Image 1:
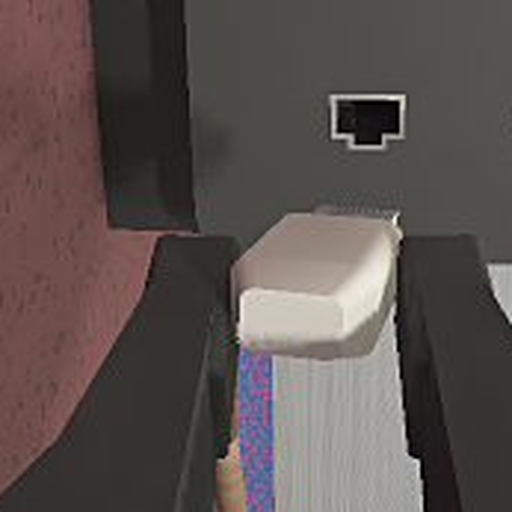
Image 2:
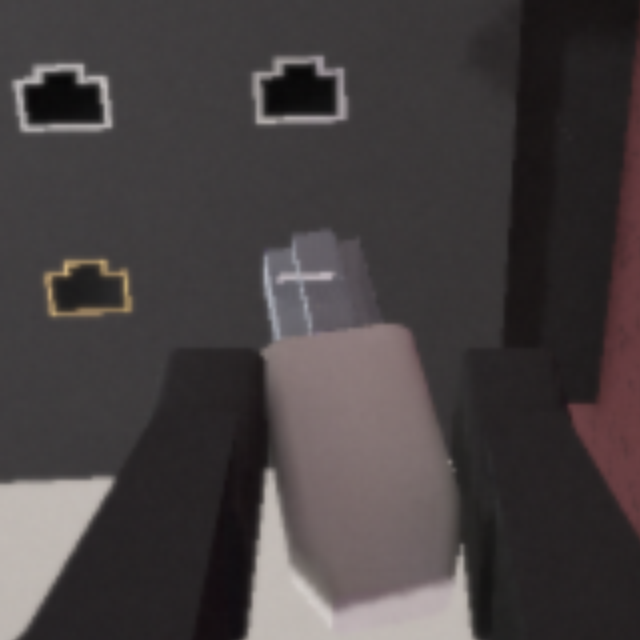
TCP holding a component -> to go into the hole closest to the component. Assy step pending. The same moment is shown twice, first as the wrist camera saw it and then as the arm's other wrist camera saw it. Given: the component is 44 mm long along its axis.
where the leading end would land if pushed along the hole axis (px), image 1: [364, 118]
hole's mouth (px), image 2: [300, 96]
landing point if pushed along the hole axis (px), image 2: [304, 94]
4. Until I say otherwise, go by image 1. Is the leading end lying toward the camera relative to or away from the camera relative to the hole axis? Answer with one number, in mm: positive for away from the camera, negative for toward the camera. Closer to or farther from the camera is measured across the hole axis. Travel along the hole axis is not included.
0
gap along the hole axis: 46 mm
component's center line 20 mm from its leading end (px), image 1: [332, 265]
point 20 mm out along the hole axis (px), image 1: [365, 158]
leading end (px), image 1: [358, 229]
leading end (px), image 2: [311, 262]
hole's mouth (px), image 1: [367, 116]
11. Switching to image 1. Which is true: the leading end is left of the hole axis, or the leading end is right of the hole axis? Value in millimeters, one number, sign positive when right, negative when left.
-1
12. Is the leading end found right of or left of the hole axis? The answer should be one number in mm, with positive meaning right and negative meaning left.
-1
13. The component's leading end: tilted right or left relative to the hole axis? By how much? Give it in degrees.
9° right
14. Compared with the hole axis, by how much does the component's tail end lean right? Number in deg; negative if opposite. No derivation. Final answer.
-9
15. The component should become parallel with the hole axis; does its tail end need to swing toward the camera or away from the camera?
away
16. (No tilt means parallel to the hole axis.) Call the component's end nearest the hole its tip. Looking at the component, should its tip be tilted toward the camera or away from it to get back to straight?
toward
